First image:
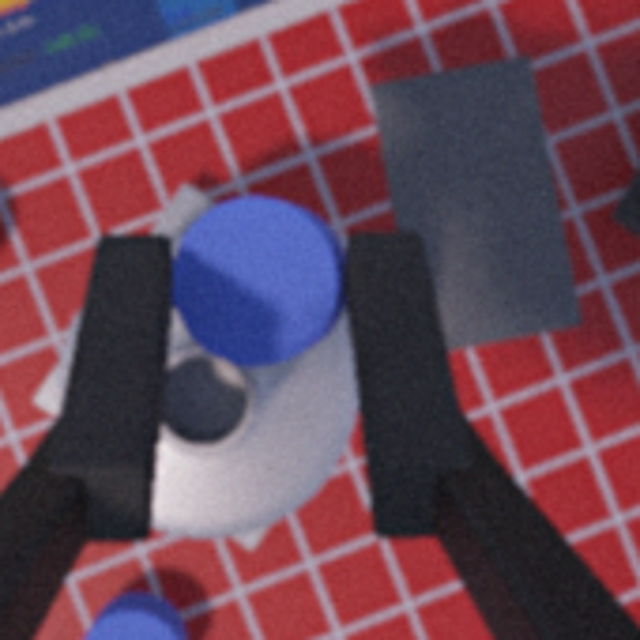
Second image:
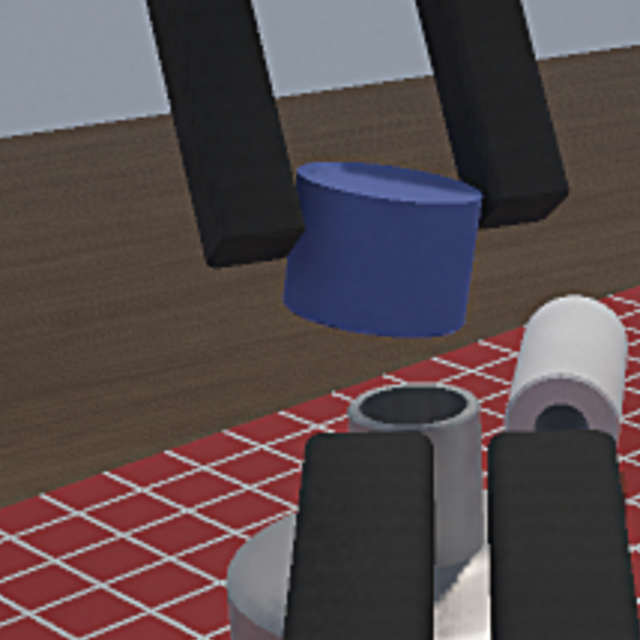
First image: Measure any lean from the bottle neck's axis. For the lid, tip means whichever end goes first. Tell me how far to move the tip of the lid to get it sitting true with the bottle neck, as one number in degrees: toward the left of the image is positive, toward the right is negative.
11°
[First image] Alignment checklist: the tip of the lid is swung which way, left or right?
right
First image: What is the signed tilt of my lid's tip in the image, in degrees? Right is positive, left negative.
11°
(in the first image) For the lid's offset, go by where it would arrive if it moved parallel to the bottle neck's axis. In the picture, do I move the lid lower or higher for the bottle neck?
Move it lower in the picture.
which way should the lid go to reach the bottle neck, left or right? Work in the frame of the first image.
left
